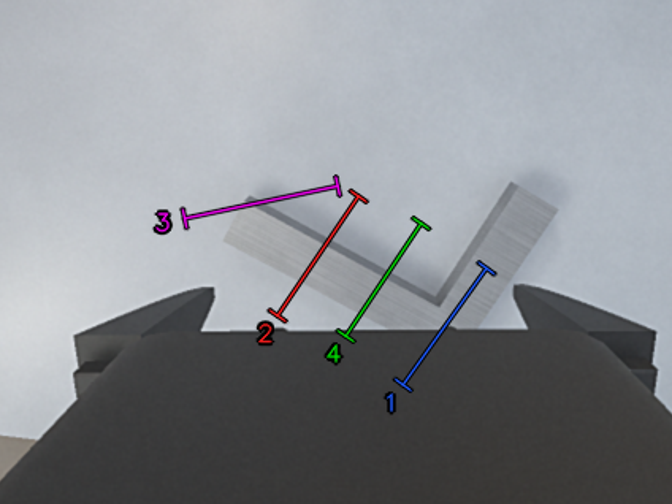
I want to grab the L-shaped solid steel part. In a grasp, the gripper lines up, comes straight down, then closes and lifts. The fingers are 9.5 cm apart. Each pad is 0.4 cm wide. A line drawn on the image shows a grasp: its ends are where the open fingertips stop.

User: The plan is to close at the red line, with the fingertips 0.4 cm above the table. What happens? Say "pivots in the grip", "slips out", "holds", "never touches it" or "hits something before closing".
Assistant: pivots in the grip
